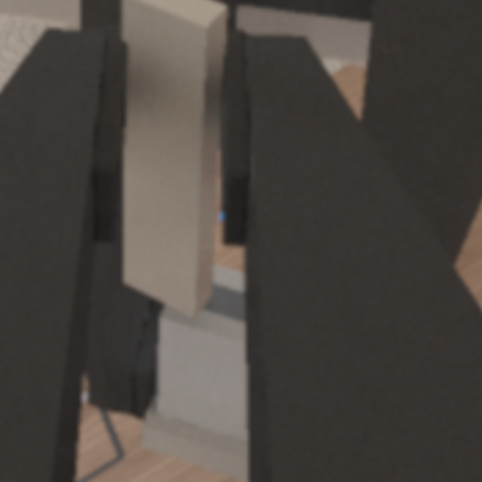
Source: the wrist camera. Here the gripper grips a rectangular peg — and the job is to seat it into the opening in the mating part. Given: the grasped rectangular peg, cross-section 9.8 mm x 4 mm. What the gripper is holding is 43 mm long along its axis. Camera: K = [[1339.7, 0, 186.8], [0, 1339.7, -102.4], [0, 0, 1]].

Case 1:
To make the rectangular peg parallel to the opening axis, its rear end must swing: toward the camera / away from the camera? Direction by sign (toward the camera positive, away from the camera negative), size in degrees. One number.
-1

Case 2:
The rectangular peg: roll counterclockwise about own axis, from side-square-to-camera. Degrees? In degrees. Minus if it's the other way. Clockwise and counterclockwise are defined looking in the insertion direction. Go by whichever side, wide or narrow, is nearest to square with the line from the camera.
-31

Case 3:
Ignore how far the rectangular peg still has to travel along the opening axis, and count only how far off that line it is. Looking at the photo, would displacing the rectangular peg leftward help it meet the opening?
No

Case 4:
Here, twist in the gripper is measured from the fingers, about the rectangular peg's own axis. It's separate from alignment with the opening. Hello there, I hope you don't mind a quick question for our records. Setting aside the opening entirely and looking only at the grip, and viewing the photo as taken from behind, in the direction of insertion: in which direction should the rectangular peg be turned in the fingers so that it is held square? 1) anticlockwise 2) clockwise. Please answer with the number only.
1

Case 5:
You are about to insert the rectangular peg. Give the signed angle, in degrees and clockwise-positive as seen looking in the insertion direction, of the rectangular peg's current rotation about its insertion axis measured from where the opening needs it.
+12°

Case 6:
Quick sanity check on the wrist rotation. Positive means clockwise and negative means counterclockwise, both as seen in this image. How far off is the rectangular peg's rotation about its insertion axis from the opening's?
12°

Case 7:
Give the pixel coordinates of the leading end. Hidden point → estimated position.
(167, 288)

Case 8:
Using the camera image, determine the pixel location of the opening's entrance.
(237, 305)

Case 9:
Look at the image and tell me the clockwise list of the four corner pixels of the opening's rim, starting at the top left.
(202, 280), (284, 303), (273, 331), (191, 306)

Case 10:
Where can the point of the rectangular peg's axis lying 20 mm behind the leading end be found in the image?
(170, 165)

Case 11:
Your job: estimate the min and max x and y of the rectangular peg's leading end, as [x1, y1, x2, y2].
[123, 260, 212, 318]

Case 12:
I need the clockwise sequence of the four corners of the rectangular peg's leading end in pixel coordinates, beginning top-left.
(141, 260), (212, 295), (194, 318), (123, 281)

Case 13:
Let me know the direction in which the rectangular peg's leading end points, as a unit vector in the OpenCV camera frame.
[-0.02, 0.84, 0.55]

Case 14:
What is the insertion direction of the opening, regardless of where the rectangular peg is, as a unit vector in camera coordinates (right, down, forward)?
[-0.03, 0.85, 0.53]

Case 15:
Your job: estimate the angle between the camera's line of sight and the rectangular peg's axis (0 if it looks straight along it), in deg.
40

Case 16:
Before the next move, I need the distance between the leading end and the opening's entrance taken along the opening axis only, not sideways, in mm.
2.3

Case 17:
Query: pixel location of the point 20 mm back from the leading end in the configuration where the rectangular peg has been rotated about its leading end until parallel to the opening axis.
(171, 162)

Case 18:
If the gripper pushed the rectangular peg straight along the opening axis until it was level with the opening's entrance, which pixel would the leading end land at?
(167, 301)

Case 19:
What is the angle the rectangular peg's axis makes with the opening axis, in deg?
1
